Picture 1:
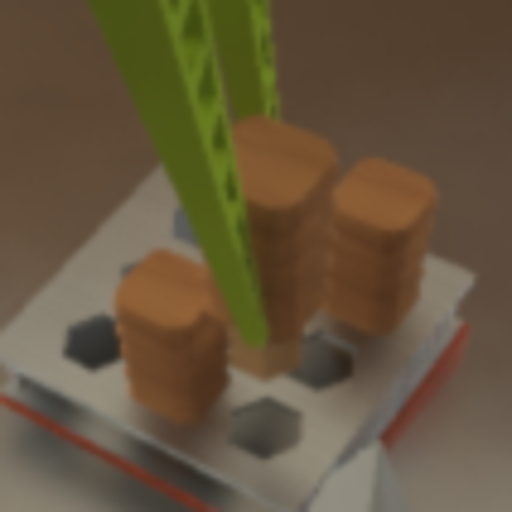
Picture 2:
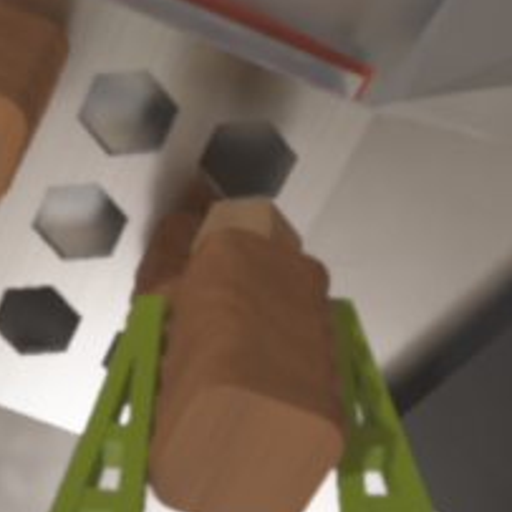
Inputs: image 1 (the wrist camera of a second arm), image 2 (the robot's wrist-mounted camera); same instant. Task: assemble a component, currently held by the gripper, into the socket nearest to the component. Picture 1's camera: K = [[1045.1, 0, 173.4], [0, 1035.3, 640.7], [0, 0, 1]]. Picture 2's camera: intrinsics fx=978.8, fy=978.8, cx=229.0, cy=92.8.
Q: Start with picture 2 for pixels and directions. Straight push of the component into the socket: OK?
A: Yes. It's lined up and straight, so guide it straight in.
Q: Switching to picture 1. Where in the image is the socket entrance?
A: (265, 427)
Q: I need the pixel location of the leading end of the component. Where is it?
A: (266, 351)
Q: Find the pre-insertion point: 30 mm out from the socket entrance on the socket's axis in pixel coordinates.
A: (266, 345)
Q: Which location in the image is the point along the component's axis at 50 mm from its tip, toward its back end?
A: (267, 166)
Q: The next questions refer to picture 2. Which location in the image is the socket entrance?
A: (247, 162)
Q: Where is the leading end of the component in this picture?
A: (246, 238)
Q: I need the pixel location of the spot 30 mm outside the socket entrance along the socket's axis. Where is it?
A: (245, 244)
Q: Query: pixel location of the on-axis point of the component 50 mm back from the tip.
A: (245, 458)
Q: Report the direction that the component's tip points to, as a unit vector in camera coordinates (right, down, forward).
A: [0.02, -0.39, 0.92]
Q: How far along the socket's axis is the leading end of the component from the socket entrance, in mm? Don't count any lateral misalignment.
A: 28.2 mm
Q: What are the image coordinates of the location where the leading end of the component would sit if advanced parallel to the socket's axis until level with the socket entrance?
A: (248, 161)
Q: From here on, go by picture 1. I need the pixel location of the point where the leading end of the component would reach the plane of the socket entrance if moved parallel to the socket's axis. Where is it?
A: (266, 428)
